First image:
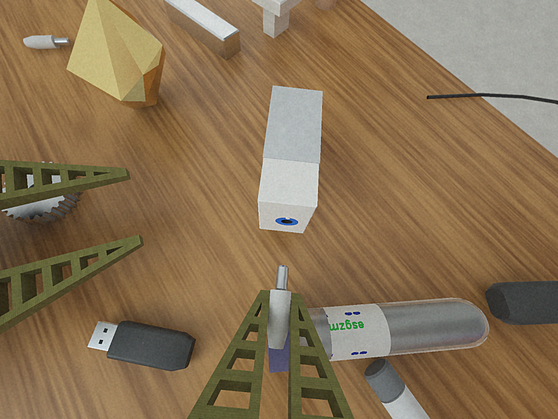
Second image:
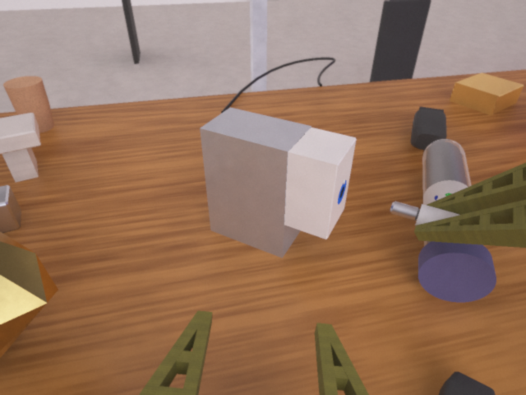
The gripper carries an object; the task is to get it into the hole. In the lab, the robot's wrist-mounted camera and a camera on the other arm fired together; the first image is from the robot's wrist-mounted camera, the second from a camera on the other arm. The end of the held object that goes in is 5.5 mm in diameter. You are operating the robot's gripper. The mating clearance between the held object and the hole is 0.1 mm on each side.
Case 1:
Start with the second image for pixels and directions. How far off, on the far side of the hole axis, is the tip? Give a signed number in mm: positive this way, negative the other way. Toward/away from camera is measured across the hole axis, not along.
+0.1

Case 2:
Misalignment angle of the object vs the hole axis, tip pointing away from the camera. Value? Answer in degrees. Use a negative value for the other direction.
0

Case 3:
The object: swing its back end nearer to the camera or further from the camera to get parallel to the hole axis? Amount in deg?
0 deg

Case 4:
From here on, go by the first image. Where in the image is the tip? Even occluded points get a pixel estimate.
[283, 265]

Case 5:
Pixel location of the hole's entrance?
[286, 221]

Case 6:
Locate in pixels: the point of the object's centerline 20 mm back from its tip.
[279, 312]

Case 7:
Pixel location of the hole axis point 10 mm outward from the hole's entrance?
[285, 241]

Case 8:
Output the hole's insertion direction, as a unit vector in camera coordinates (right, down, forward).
[0.09, -0.92, 0.37]

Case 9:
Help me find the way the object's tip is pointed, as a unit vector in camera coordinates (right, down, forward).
[0.09, -0.92, 0.37]

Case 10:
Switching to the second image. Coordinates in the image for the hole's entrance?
[342, 192]

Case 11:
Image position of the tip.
[391, 206]

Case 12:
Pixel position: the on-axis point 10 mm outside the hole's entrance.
[364, 198]

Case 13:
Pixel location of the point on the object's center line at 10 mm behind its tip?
[416, 214]

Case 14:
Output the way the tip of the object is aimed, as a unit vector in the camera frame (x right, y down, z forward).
[-0.88, -0.28, 0.38]

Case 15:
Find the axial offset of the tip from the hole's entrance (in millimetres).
21.6

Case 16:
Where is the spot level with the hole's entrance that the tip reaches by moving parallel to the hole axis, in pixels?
[342, 192]

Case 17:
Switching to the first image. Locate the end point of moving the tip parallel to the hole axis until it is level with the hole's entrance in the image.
[286, 221]
